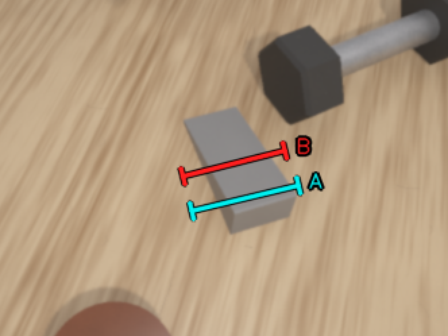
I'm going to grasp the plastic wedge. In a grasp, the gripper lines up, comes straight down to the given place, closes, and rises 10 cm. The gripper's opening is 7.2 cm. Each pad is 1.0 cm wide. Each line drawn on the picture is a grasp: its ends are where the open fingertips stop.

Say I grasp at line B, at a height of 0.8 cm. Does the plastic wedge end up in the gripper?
Yes.
